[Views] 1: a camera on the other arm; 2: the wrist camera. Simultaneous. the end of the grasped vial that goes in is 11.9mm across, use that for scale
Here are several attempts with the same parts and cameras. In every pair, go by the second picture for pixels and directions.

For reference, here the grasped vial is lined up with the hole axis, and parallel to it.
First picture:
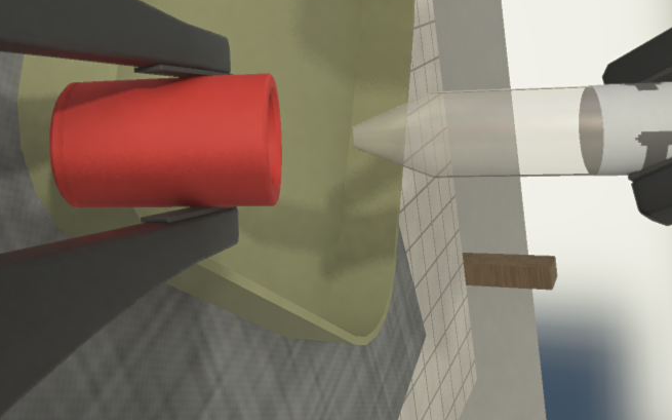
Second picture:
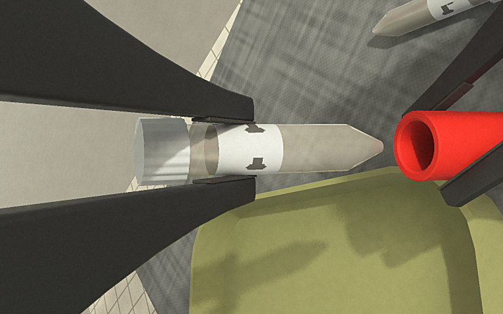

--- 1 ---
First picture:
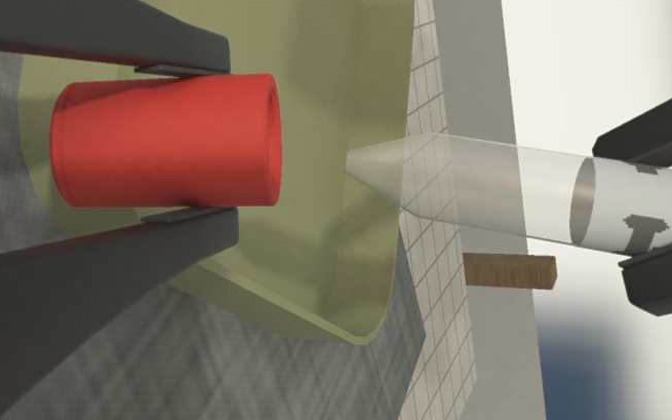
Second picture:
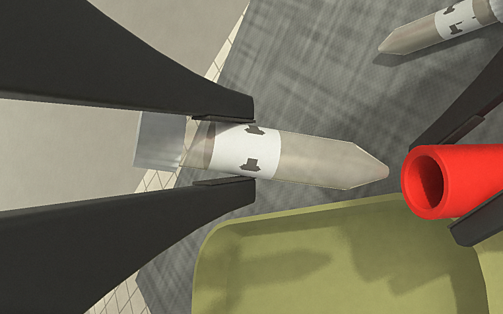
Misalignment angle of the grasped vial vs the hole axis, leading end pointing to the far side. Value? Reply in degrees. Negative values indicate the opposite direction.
-5
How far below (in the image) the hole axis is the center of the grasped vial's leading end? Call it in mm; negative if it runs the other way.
-3.0
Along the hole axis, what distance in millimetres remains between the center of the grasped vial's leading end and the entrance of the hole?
9.9 mm

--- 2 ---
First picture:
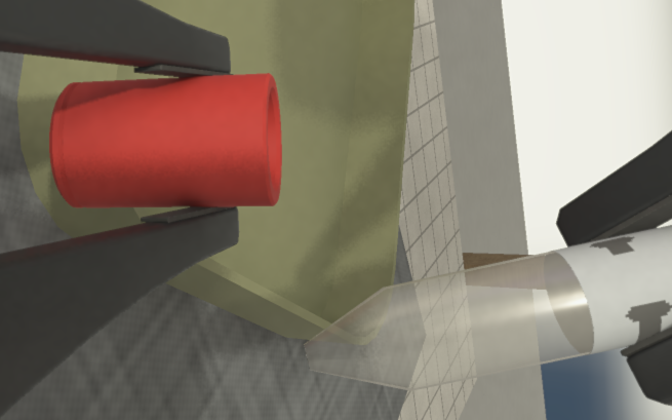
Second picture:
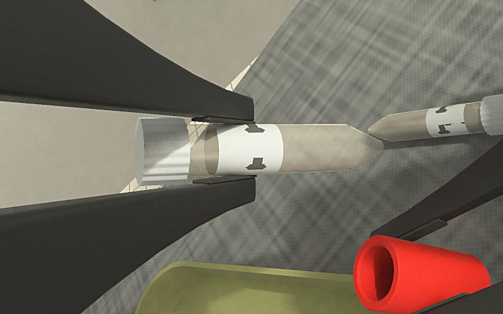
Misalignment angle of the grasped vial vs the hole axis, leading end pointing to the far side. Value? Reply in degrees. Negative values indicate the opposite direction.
0
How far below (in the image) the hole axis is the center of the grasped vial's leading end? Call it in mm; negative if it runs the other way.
-31.8
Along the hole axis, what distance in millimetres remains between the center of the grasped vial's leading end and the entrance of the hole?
5.3 mm
